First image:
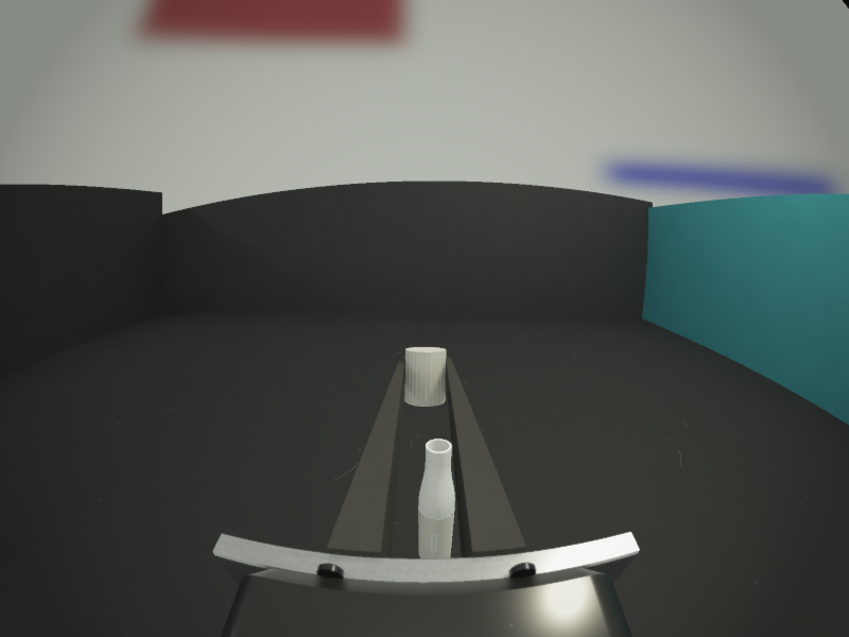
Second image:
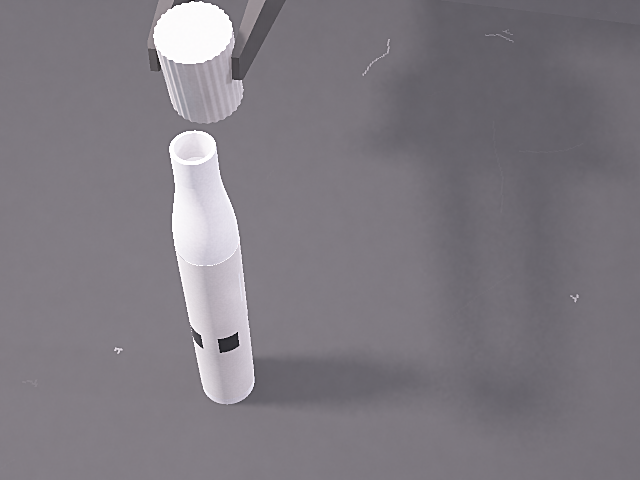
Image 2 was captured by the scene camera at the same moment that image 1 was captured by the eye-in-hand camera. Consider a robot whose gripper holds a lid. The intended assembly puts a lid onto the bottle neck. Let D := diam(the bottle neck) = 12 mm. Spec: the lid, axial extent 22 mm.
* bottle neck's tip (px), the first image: (438, 445)
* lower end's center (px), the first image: (424, 400)
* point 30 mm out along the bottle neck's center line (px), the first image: (440, 385)
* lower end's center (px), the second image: (207, 93)
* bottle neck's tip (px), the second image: (192, 147)
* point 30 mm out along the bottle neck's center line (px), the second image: (179, 59)
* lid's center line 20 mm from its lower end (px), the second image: (194, 39)
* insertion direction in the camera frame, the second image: [0.00, 0.60, 0.80]
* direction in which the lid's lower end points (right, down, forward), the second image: [0.03, 0.46, 0.89]
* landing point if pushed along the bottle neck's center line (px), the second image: (215, 155)
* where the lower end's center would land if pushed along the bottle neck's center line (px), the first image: (424, 443)
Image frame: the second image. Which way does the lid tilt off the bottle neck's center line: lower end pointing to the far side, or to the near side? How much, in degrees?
far side, 9.3°
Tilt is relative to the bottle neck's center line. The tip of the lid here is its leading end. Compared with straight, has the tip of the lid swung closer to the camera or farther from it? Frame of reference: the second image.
farther
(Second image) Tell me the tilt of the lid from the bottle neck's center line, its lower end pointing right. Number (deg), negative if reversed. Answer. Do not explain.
3.7
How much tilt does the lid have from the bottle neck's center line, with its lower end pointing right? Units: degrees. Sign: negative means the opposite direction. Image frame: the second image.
3.7
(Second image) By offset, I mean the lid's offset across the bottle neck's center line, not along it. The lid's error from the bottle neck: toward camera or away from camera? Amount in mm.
Toward camera, 4 mm.
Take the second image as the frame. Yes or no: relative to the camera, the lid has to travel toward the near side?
No
